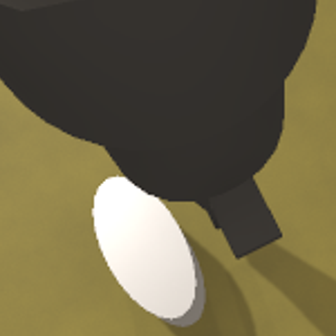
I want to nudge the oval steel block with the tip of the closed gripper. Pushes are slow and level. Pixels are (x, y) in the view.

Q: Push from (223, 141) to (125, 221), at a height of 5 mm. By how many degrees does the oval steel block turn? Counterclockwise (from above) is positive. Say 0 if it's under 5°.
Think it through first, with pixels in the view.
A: In the view, it goes mostly left.
The center of mass is at (152, 255). Projected to the push's height, it's at (157, 261).
The push's line passes above the center of mass.
Pushing left, above the center of mass, turns it counterclockwise.
Answer: 33
